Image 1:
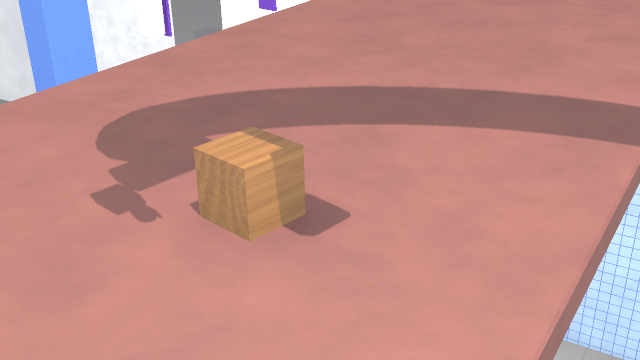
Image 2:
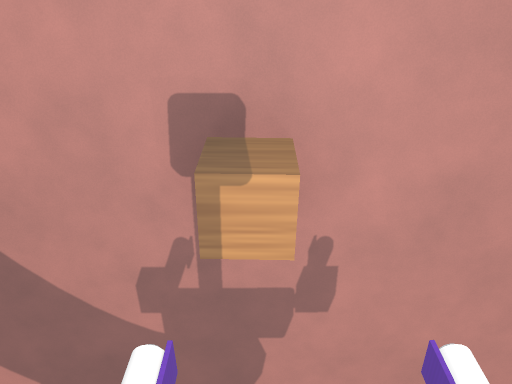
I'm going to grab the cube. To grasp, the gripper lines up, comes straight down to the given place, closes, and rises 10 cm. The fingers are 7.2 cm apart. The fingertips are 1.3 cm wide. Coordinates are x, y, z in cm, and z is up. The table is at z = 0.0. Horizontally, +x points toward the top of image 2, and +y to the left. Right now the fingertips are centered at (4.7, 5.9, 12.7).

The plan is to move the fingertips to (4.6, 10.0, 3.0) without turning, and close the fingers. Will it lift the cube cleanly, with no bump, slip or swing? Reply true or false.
false

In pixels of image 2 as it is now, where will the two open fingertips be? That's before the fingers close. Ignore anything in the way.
(131, 198) and (272, 197)

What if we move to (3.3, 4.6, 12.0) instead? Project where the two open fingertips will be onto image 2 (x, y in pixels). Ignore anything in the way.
(222, 368) and (448, 367)

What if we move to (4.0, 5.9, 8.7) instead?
(196, 281) and (383, 280)

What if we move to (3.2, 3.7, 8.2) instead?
(254, 289) and (431, 288)

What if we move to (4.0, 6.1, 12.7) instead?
(168, 370) and (410, 369)
